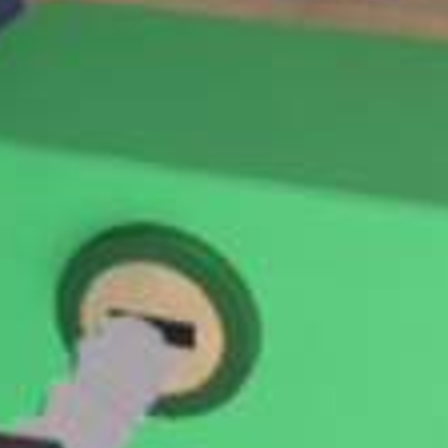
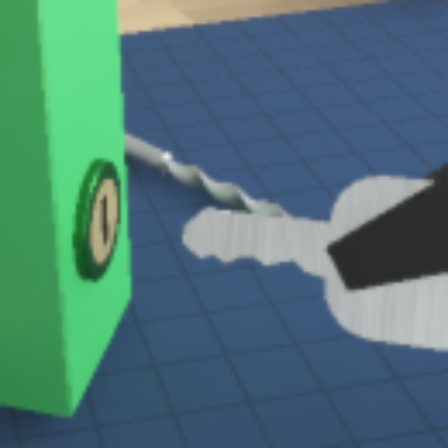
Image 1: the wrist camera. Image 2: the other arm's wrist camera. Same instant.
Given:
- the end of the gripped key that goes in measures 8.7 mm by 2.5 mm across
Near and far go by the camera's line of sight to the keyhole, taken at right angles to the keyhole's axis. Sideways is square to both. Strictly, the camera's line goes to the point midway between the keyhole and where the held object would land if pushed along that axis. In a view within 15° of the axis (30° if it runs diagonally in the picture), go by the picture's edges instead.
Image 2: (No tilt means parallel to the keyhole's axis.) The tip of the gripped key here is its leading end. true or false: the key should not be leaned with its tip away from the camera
false
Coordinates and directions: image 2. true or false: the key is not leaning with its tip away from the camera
true
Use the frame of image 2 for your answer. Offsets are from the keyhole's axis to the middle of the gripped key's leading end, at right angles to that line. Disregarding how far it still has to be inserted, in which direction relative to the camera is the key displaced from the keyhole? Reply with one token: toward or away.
toward
